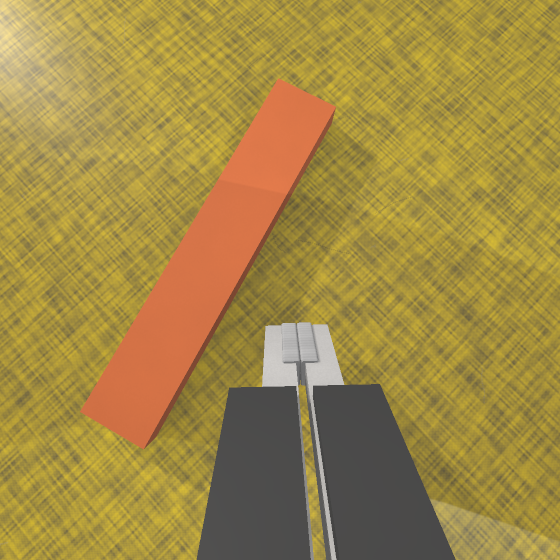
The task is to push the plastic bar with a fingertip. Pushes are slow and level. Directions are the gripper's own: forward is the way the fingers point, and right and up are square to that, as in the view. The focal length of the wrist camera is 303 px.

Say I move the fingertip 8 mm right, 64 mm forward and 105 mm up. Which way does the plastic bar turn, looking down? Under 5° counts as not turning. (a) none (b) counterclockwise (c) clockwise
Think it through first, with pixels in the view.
The push goes from [296, 334] to [305, 107].
In the view, it goes mostly up.
The center of mass is at [218, 252].
The push's line passes right of the center of mass.
Pushing up, right of the center of mass, turns it counterclockwise.
Answer: b

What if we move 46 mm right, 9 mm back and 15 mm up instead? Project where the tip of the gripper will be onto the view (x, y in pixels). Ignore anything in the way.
[399, 315]
